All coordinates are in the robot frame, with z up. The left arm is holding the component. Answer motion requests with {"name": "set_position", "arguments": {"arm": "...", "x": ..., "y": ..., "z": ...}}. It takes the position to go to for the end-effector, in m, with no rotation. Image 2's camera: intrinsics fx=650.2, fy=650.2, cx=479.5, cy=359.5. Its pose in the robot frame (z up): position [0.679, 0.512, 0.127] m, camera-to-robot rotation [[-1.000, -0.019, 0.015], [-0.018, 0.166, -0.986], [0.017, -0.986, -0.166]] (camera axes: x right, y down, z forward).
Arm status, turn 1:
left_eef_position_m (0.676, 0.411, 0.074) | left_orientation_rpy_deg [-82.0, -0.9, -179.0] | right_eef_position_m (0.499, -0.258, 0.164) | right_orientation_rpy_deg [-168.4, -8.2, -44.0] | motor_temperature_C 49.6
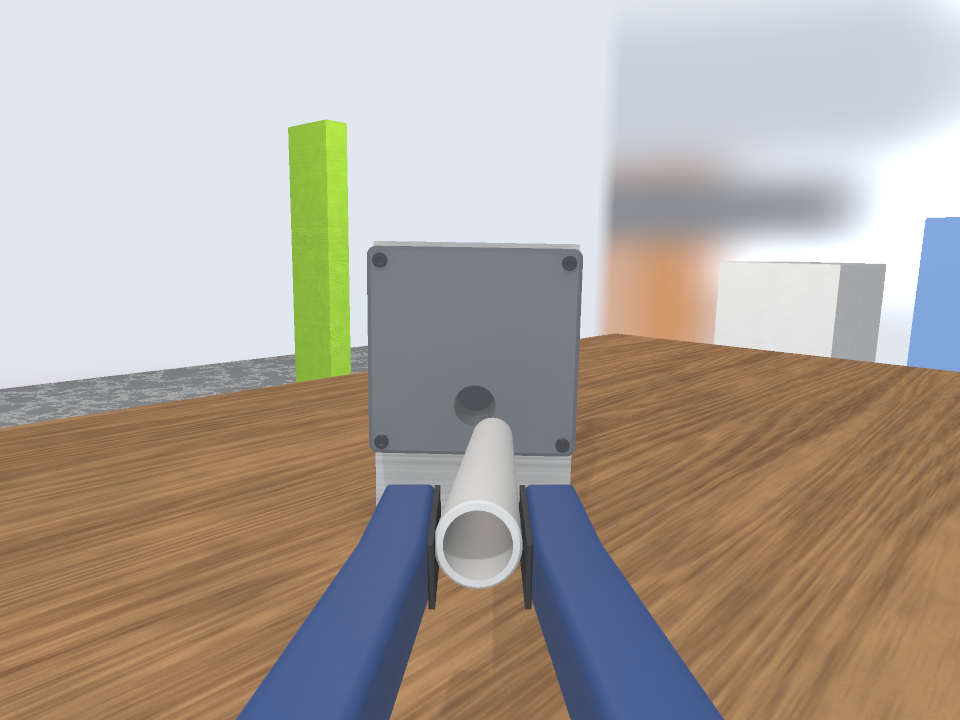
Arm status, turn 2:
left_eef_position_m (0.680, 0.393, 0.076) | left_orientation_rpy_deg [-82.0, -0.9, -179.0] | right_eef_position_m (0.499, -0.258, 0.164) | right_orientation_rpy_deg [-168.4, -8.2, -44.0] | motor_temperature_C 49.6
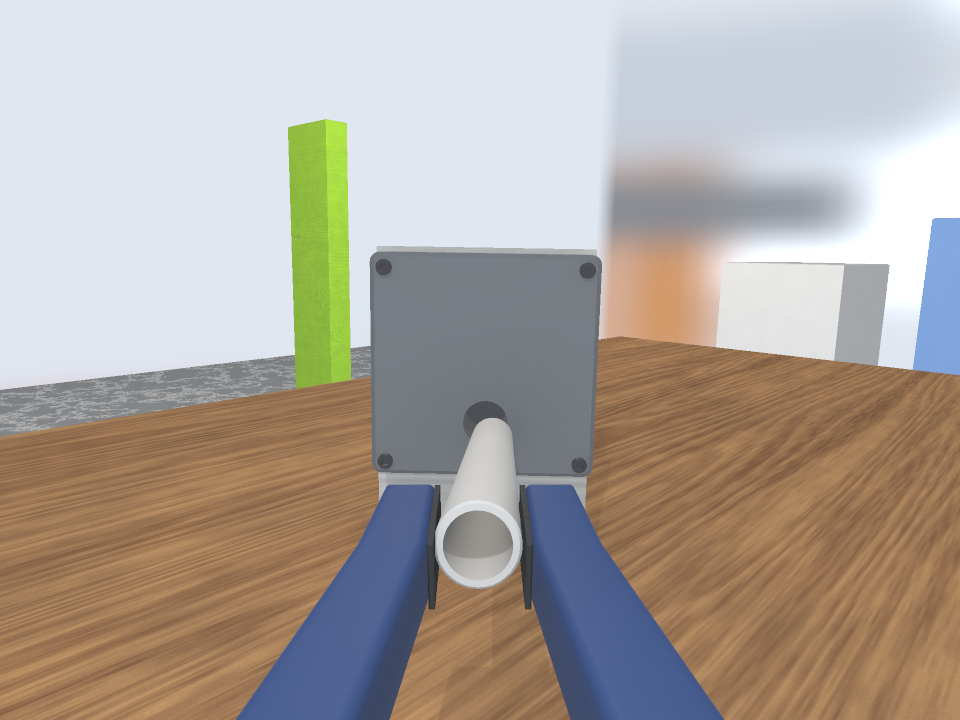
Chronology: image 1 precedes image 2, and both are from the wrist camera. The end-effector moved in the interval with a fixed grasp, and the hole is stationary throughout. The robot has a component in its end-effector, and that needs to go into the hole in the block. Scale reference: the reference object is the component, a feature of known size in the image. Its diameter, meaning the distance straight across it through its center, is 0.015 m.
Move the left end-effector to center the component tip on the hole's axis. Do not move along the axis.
{"name": "set_position", "arguments": {"arm": "left", "x": 0.683, "y": 0.393, "z": 0.081}}
